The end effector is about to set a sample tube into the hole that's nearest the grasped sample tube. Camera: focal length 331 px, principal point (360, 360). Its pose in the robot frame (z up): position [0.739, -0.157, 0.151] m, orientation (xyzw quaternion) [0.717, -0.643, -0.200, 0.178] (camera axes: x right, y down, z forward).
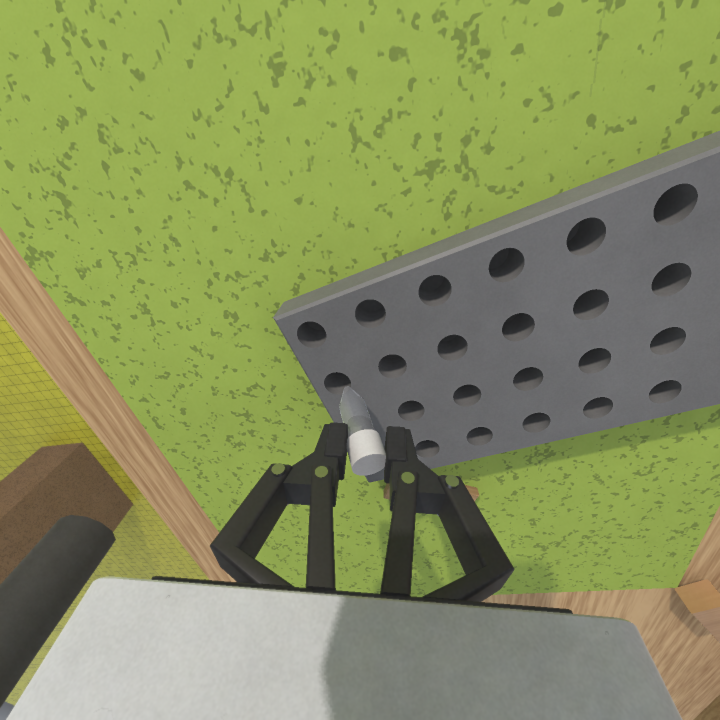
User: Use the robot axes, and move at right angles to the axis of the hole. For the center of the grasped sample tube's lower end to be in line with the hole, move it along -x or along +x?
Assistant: +x
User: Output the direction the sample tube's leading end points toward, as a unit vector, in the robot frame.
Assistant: [0.14, 0.31, -0.94]
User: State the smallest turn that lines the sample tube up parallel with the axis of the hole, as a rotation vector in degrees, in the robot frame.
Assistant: [-18, 8, 0]
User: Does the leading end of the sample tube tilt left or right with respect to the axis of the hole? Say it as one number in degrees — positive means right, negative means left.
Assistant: -19
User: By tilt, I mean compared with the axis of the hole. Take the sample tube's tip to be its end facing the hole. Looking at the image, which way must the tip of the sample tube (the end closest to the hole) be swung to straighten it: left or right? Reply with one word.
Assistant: right
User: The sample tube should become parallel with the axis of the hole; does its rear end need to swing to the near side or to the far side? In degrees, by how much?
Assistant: Near side, 7°
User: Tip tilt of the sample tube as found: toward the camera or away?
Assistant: As found, the tip is tilted 7° toward the camera.
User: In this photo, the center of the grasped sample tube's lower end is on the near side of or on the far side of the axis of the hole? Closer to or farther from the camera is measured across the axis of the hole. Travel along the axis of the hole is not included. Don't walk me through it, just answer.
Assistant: Far side
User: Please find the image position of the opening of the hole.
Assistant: (337, 383)
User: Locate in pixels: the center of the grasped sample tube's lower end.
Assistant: (347, 388)
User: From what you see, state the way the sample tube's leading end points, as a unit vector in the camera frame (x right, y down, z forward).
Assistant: [-0.24, -0.64, 0.73]
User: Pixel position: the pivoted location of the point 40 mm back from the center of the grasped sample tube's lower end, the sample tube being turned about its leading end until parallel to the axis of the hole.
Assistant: (337, 449)
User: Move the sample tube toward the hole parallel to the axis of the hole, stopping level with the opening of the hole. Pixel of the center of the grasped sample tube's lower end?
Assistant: (347, 387)
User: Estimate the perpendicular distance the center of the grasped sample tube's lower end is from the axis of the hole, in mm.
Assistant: 5 mm
